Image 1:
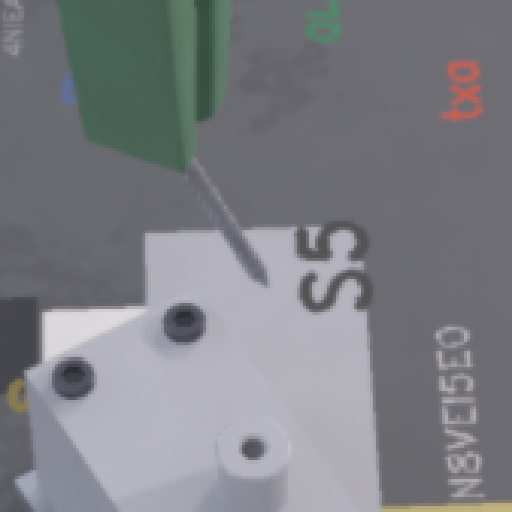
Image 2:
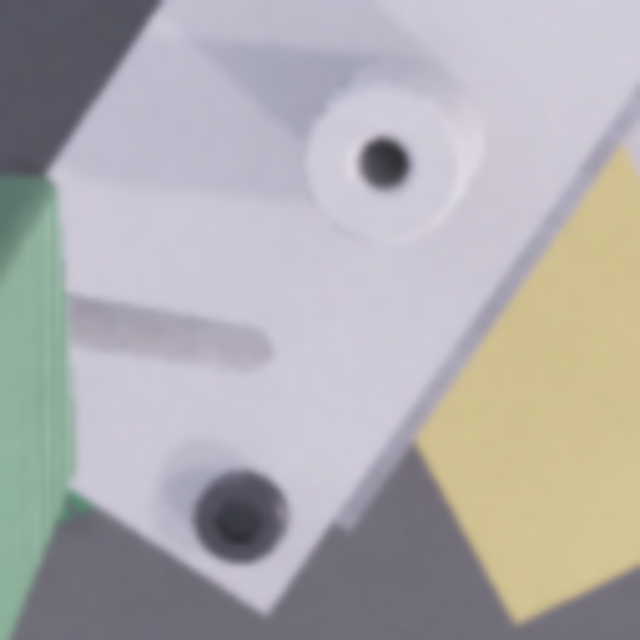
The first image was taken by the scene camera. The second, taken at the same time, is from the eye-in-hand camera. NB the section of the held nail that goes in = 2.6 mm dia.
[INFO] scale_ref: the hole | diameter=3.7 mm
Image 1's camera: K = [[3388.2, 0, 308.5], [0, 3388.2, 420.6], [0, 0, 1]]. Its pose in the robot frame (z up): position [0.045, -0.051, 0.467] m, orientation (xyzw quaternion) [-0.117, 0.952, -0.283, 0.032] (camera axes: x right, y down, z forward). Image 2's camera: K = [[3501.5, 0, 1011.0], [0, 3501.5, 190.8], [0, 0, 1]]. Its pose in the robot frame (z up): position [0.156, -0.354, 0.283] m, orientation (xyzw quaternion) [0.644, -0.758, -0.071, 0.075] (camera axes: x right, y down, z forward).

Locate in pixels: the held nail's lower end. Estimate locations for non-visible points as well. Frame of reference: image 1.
(267, 286)
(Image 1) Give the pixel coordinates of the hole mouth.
(252, 447)
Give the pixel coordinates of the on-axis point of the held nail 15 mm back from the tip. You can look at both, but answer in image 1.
(228, 227)
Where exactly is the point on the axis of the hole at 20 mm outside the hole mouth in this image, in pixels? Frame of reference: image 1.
(251, 371)
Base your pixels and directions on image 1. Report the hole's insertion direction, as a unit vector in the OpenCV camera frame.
[-0.01, 0.55, 0.84]
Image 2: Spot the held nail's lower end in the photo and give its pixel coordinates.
(272, 353)
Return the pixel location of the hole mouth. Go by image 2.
(381, 165)
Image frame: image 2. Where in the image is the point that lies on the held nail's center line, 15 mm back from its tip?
(175, 337)
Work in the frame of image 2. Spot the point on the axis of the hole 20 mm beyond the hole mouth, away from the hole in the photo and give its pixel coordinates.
(332, 228)
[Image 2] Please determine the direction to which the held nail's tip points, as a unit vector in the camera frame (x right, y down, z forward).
[0.13, 0.10, 0.99]
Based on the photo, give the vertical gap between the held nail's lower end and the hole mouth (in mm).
41.9
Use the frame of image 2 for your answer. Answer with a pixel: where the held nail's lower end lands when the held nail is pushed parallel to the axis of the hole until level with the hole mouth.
(385, 200)
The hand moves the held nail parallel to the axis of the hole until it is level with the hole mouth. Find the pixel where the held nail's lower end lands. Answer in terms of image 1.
(268, 452)
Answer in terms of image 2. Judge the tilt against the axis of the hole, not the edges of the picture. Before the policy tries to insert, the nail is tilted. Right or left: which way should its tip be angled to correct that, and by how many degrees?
Left, 9 degrees
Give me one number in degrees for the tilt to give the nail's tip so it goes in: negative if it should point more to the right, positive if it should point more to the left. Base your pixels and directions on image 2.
+9°
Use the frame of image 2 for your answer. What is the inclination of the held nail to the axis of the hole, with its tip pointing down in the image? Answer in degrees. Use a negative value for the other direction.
18
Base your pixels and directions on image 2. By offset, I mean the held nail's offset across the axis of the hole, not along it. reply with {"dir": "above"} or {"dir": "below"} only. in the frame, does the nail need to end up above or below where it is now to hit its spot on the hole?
{"dir": "above"}
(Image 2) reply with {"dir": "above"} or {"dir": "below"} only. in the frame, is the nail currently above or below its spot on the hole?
{"dir": "below"}
